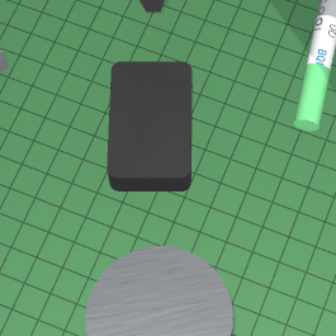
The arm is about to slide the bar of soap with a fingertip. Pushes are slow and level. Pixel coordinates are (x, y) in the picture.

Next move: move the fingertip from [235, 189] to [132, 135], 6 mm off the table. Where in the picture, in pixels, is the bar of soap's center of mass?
[150, 125]

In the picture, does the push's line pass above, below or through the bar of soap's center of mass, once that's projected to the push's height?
Below it

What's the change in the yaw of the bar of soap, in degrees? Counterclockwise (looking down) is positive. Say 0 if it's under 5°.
-33
